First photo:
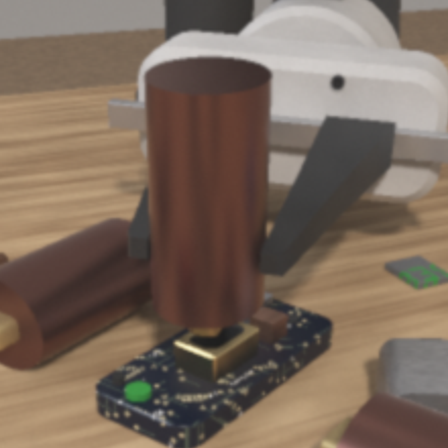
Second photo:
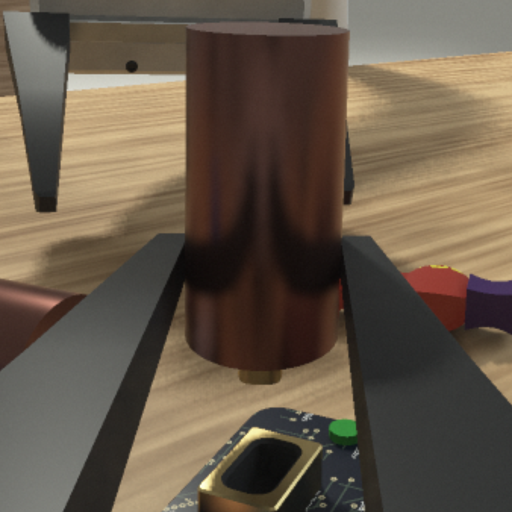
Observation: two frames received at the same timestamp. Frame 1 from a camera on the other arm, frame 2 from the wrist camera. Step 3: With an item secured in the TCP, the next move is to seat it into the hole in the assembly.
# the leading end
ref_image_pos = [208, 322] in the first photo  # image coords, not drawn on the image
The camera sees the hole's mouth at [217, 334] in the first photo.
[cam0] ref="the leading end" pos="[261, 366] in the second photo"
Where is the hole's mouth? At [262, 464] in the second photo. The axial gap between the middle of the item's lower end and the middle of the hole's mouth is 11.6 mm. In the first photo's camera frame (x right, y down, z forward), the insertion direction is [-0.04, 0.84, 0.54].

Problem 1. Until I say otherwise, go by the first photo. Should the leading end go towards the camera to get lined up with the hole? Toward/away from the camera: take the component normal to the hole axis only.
no
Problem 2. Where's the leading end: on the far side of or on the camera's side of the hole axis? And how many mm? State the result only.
camera's side, 14 mm
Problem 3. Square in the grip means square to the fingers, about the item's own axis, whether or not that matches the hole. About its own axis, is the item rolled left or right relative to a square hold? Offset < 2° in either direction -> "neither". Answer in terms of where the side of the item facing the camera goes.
neither
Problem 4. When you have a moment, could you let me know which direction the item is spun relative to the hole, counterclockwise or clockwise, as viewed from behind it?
Counterclockwise
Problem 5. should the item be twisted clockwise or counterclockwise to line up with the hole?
clockwise
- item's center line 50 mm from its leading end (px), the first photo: [208, 138]
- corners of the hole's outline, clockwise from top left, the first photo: [188, 340], [221, 320], [245, 328], [212, 350]
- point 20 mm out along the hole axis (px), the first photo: [218, 271]
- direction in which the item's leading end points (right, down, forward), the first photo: [-0.02, 0.83, 0.55]
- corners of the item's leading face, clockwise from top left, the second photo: [243, 350], [282, 351], [280, 385], [238, 384]
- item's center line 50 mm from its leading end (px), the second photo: [266, 111]
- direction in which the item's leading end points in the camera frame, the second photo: [-0.03, 0.98, 0.19]
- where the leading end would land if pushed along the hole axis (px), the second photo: [260, 421]
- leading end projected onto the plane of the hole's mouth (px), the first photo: [208, 359]
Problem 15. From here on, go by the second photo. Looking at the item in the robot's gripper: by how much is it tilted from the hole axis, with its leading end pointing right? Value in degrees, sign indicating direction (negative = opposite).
-1
